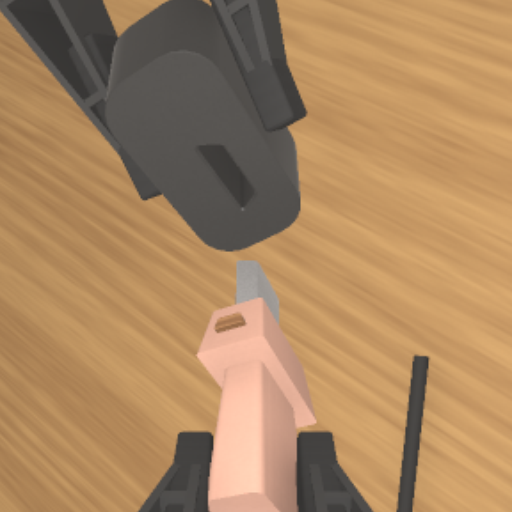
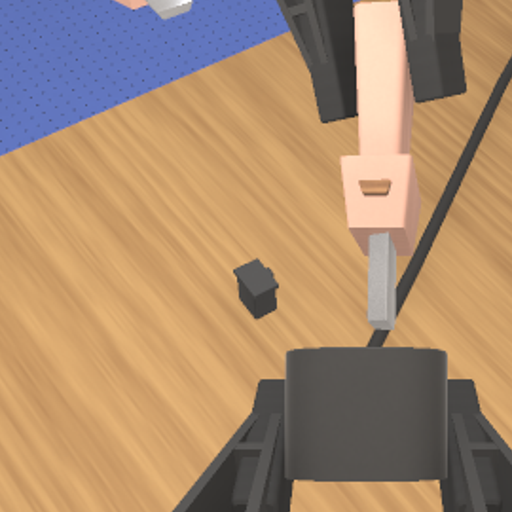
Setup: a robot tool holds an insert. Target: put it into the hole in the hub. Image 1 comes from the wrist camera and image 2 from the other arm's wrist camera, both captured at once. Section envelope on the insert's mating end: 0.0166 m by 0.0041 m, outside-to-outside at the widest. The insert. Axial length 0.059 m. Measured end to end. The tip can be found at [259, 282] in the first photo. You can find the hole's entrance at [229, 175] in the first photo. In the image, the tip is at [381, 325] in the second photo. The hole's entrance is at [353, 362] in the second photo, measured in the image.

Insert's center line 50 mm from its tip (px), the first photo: [261, 483]
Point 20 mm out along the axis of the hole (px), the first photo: [230, 244]
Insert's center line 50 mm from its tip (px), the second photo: [386, 82]
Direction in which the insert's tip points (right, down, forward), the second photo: [-0.02, 1.00, -0.04]
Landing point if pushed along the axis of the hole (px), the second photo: [381, 370]
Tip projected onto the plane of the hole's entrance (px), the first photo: [258, 253]

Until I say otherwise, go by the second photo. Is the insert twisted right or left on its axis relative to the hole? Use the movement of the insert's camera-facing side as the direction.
Left

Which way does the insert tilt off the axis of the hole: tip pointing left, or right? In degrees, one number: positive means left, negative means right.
1

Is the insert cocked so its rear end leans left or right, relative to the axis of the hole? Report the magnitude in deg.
Right, 1°

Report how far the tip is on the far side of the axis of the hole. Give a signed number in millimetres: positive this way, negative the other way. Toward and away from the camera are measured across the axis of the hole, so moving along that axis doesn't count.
20.9

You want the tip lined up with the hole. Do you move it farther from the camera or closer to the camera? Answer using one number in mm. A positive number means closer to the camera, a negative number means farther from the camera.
20.9

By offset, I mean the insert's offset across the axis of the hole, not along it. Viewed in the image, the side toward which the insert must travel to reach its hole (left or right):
Left

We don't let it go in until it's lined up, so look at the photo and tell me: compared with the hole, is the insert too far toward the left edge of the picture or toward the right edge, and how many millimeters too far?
Toward the right edge, 5.1 mm
